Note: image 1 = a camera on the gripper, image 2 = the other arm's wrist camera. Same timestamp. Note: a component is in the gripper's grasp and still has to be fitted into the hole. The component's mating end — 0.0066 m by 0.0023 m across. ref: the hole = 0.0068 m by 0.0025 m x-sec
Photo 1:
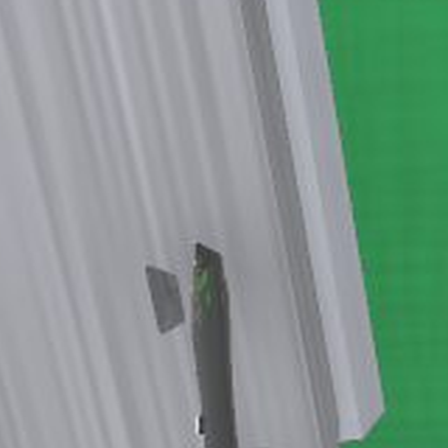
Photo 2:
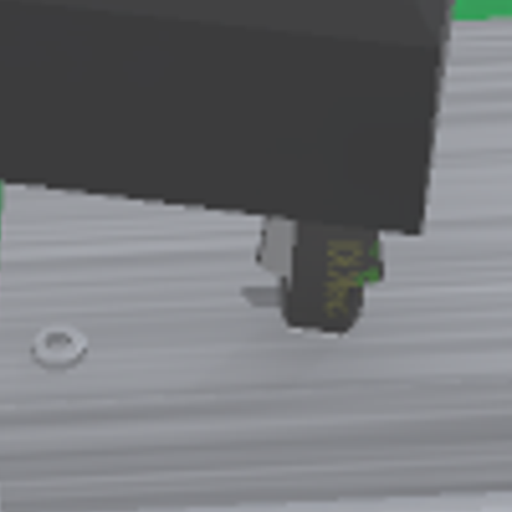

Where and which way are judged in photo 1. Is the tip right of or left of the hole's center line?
Right
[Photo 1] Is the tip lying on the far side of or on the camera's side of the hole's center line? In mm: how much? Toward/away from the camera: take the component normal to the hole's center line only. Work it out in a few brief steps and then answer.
Photo 1: tip at (206, 273), hole at (166, 299)
Photo 2: tip at (317, 324), hole at (283, 296)
Let g be the gap along the axis, d the offset away from photo 1's camera, and s the offset to the right in photo 1
s ≈ 2.8 mm
In photo 1 it looks -2.8 mm out along the axis: 0.57 g + 0.82 d - 0.01 s = -2.8
In photo 2 it looks 2.6 mm across the axis (right is positive): -0.95 d - 0.31 s = 2.6
Solving: g = 0.4 mm, d = -3.7 mm
=> 3.7 mm to the camera's side
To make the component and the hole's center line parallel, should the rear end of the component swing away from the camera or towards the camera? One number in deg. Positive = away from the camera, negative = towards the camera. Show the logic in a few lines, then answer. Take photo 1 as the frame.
Tip at (206, 273)
20 mm back along its center line: (218, 416)
If it were straight, that would be at (174, 425)
The difference has a component of 16.6 px towards the camera
At about 11.18 px/mm, that's 16.6 / 11.18 = 1.5 mm
Its rear end leans asin(1.5 / 20) = 4° that way, so its tip points away from the camera
=> 4
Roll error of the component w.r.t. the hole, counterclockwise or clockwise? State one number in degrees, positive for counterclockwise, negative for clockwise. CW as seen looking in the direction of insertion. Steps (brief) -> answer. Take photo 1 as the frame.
Across its tip, its midline runs from (192, 273) to (220, 274)
Matched to the hole, that would run from (193, 276) to (220, 271)
So it's rolled about 13° clockwise
=> -13
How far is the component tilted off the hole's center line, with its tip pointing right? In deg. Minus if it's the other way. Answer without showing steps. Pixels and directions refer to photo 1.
-8
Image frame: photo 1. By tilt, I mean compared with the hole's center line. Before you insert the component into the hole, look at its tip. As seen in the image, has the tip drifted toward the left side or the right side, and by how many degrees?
The left side, 8 degrees
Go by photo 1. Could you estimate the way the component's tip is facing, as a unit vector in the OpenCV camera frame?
[0.02, -0.39, 0.92]
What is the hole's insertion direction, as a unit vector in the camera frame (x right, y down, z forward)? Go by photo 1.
[0.18, -0.43, 0.89]
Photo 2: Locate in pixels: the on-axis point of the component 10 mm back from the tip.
(321, 242)
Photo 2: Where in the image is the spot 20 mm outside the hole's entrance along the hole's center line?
(279, 94)
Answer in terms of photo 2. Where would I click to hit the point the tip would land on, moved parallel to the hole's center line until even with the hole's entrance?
(317, 328)
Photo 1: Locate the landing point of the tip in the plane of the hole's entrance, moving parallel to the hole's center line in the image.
(207, 271)
